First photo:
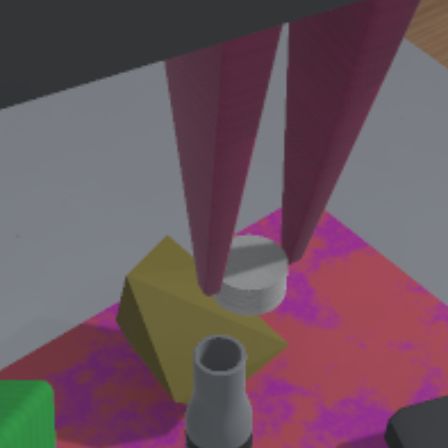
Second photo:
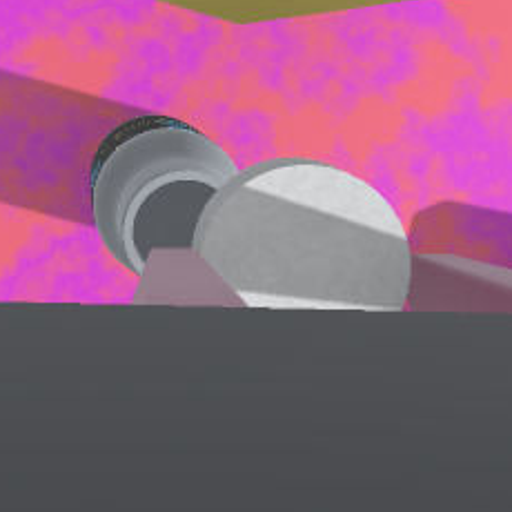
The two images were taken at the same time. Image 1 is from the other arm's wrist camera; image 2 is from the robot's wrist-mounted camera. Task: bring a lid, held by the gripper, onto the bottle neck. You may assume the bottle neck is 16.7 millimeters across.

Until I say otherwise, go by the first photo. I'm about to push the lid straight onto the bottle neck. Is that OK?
No. Shift the lid 8.3 mm left and 5.5 mm to the near side. Then guide it straight on.

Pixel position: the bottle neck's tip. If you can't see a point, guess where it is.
(219, 354)

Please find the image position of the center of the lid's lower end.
(248, 288)

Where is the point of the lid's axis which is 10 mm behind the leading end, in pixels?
(249, 265)

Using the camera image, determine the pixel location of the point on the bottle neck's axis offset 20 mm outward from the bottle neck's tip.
(219, 312)

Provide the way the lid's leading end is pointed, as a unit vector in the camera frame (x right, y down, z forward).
[-0.04, 0.62, 0.78]

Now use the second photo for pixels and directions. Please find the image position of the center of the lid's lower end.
(290, 254)

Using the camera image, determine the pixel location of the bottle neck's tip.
(185, 232)

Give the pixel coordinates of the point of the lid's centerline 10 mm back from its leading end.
(302, 267)

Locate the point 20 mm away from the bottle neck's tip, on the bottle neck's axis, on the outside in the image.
(197, 252)

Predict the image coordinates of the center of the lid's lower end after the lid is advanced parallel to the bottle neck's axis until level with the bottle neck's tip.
(263, 229)

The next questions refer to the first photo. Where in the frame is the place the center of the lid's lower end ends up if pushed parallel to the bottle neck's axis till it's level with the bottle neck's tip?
(246, 341)
